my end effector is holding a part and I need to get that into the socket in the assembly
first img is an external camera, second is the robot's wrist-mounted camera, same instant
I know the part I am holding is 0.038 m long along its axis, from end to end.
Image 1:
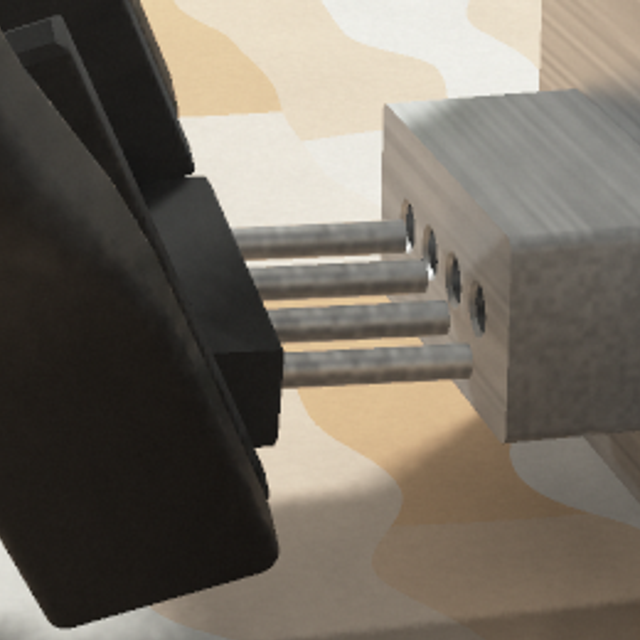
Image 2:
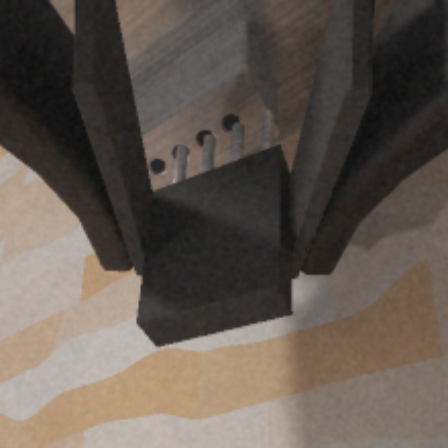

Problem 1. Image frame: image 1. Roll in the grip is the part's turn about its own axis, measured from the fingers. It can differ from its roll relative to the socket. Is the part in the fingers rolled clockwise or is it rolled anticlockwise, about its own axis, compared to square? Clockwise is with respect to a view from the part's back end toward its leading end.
Anticlockwise

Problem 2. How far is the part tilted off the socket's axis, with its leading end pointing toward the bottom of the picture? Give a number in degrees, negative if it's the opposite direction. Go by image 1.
2

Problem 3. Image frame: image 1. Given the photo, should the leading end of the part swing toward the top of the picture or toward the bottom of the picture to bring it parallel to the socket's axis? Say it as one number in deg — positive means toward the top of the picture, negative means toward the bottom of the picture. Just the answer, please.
2

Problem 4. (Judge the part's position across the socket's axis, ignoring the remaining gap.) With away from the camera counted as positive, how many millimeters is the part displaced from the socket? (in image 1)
-6 mm

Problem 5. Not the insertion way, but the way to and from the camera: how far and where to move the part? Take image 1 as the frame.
6 mm farther from the camera

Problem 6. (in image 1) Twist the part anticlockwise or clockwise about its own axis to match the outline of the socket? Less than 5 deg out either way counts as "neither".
Anticlockwise
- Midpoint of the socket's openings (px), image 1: [441, 266]
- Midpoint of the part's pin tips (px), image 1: [434, 297]
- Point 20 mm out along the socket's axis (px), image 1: [111, 294]
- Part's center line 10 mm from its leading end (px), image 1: [265, 305]
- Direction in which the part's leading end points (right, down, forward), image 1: [0.99, -0.06, 0.15]
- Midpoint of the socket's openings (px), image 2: [193, 146]
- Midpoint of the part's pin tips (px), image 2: [223, 133]
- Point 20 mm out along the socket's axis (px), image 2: [189, 236]
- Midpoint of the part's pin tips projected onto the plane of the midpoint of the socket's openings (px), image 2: [224, 124]
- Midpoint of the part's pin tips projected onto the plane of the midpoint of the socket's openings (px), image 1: [472, 293]
